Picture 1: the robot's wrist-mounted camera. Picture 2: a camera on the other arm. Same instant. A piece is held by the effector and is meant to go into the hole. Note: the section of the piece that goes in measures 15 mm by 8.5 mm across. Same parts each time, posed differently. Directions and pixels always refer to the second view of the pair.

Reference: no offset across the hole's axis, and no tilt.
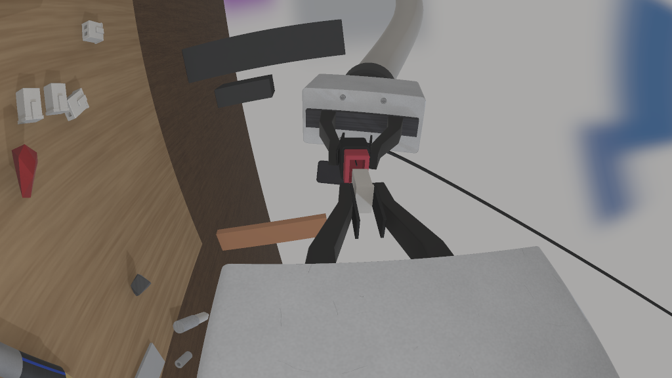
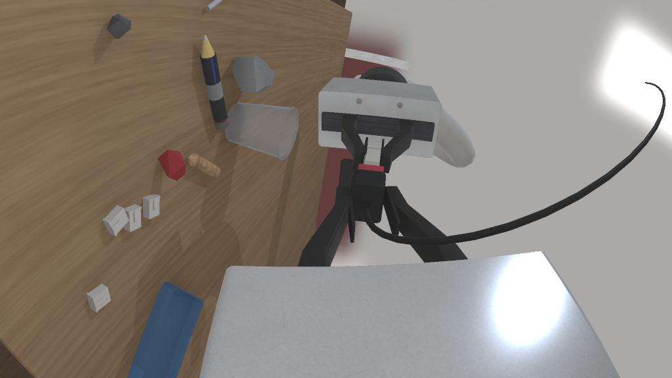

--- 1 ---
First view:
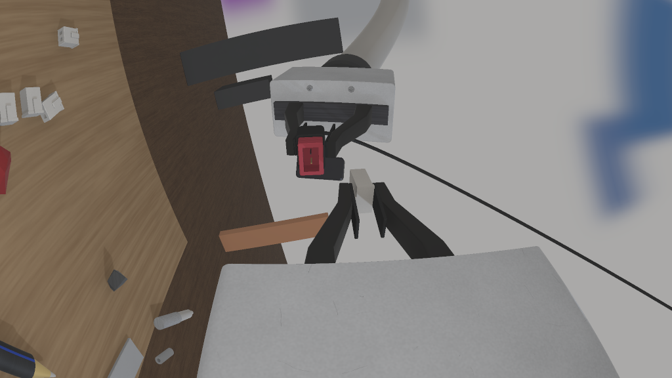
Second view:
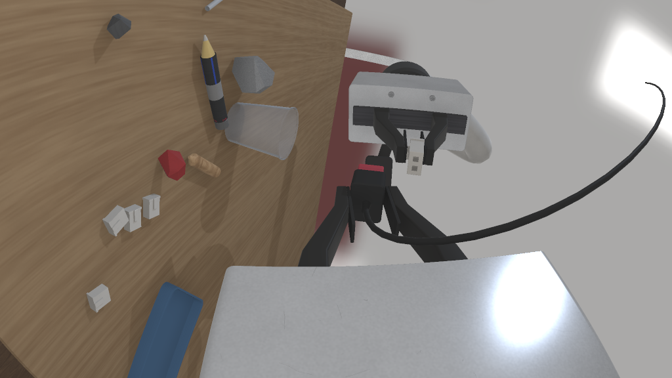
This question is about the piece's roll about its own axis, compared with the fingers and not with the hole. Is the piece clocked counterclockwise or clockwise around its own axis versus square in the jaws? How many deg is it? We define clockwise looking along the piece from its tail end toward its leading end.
0 degrees
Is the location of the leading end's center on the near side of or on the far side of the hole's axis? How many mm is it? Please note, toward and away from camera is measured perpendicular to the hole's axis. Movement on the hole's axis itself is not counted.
6.8 mm to the near side
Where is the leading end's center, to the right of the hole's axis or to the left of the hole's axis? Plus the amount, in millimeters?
25.9 mm right
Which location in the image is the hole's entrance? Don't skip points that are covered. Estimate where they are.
[369, 180]
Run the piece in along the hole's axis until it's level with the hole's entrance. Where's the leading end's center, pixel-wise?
[416, 171]
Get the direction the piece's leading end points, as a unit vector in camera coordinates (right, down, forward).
[-0.26, 0.51, -0.82]

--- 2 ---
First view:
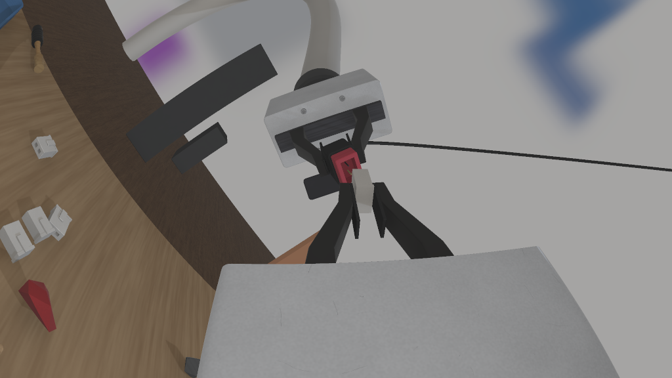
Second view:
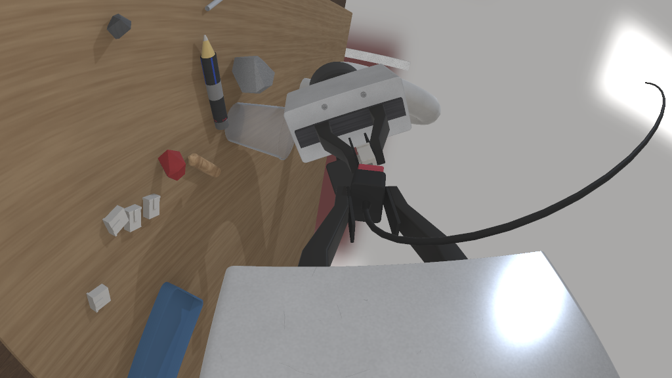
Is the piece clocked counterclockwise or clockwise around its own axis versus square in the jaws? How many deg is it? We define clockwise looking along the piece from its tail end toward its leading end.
0 degrees
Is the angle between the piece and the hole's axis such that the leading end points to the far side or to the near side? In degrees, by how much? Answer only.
0 degrees
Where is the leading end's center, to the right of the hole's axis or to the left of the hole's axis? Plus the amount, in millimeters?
0.2 mm left
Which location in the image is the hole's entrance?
[369, 180]
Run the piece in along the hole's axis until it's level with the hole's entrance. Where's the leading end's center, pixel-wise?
[369, 180]
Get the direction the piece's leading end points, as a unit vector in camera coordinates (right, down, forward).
[0.10, 0.55, -0.83]

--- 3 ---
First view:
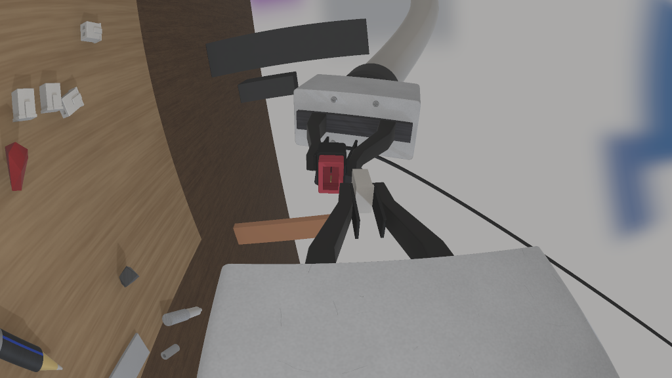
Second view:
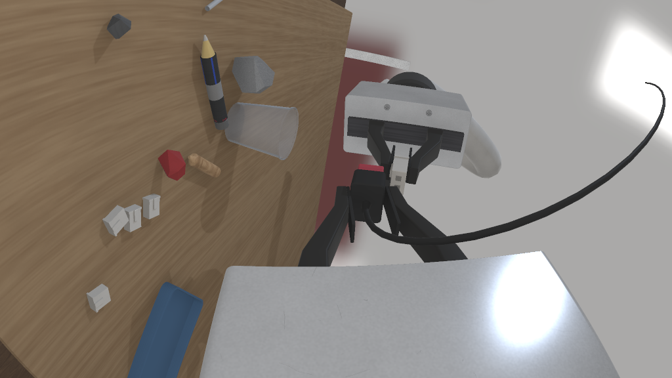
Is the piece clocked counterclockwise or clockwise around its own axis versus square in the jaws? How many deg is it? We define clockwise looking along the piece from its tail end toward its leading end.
0 degrees
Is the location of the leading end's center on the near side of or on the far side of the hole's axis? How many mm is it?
0.4 mm to the far side
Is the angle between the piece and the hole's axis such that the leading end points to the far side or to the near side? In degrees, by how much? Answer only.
1 degree to the near side
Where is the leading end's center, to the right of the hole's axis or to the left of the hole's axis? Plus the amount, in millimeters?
16.0 mm right
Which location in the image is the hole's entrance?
[369, 180]
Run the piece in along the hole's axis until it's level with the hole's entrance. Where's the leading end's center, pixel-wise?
[397, 183]
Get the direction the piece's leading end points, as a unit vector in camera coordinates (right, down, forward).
[-0.26, 0.51, -0.82]
